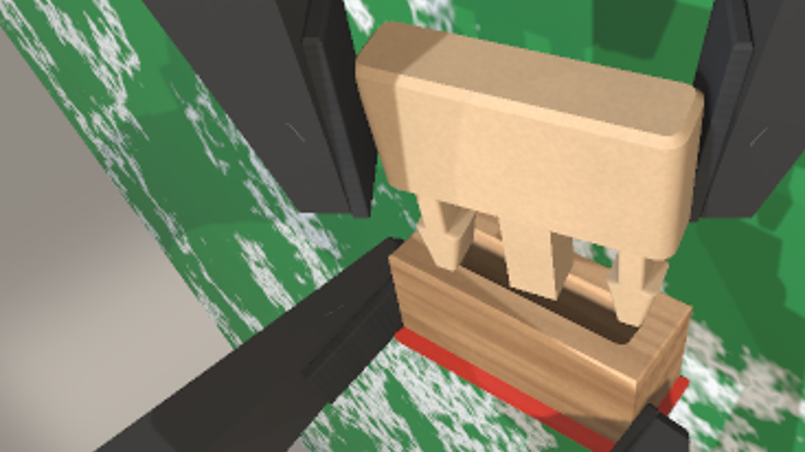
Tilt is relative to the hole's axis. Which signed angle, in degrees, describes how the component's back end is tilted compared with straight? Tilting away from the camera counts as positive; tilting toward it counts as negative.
-6.6°

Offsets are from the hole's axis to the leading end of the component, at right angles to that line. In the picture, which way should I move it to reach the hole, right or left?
left

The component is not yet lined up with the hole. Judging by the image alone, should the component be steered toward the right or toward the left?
Toward the left

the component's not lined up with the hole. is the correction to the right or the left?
to the left

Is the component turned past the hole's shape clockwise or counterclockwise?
counterclockwise

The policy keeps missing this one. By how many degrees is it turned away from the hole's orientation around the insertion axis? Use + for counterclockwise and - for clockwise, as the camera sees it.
11.1°

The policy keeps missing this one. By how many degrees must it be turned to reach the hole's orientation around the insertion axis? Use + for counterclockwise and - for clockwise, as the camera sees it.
-11.1°

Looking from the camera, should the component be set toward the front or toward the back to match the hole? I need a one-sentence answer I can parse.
It should be set toward the back.

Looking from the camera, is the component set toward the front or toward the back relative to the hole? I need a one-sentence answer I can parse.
It is set toward the front.

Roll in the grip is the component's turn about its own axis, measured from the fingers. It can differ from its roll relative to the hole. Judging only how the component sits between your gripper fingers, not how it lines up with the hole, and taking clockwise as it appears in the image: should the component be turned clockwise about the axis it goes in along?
No

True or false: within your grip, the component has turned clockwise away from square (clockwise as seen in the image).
True

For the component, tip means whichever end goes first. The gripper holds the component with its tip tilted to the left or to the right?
The tip is tilted to the right.

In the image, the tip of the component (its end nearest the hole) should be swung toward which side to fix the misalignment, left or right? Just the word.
left
